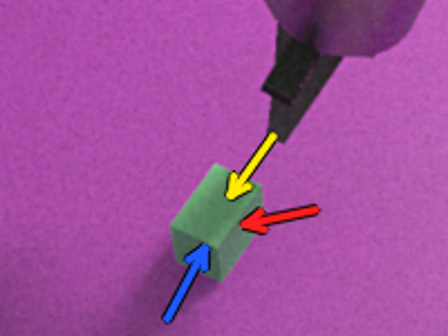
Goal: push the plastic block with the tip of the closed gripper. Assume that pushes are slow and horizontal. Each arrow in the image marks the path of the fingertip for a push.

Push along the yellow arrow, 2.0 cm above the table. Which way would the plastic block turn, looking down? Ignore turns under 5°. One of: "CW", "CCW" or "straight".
straight
